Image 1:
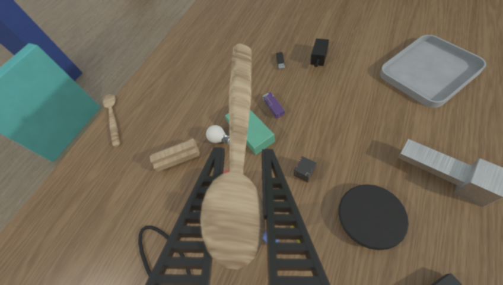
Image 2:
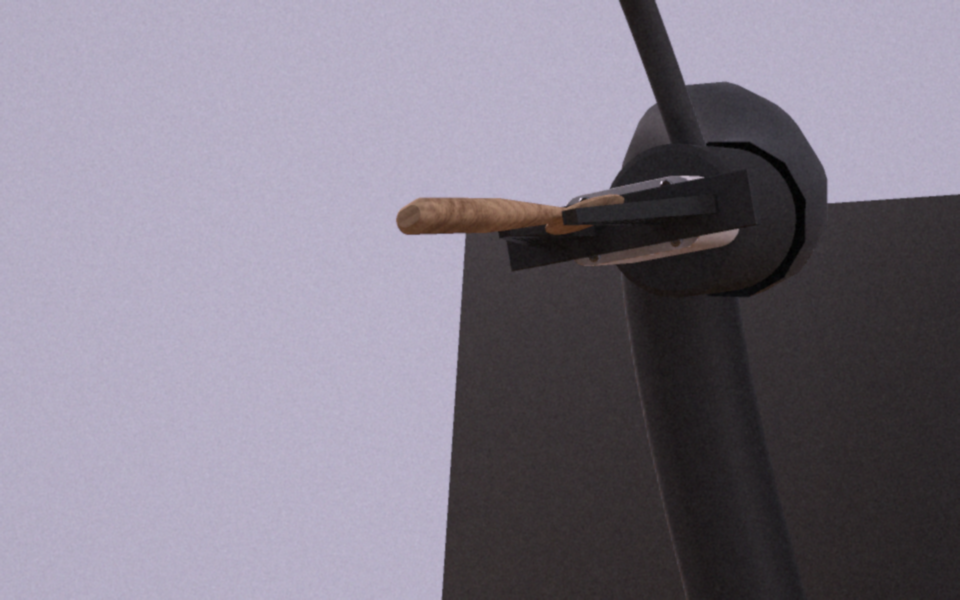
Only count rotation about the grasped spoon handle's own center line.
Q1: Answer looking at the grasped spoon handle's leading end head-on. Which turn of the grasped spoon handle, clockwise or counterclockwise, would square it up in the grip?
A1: Clockwise

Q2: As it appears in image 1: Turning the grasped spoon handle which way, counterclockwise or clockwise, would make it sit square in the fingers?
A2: Counterclockwise

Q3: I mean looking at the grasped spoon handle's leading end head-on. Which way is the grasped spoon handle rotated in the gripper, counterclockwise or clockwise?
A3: Counterclockwise

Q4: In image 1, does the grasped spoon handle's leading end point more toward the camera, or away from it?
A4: Away
